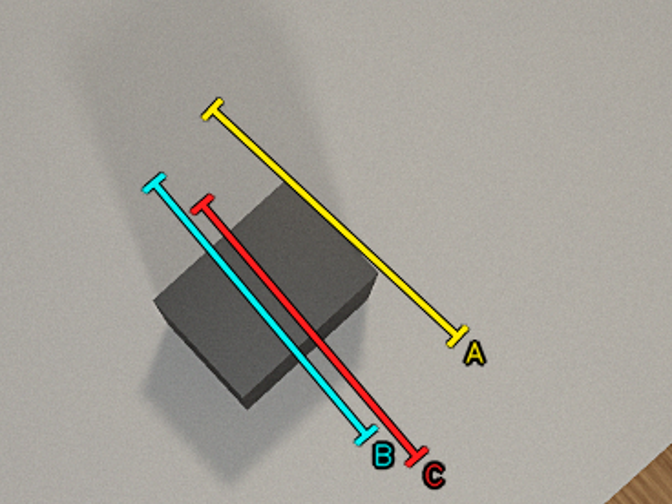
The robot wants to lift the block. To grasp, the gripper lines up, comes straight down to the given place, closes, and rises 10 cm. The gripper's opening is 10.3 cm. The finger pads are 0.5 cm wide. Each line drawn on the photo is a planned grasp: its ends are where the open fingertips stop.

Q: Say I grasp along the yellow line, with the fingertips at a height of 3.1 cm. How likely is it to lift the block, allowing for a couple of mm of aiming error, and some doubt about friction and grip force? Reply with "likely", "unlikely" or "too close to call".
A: unlikely
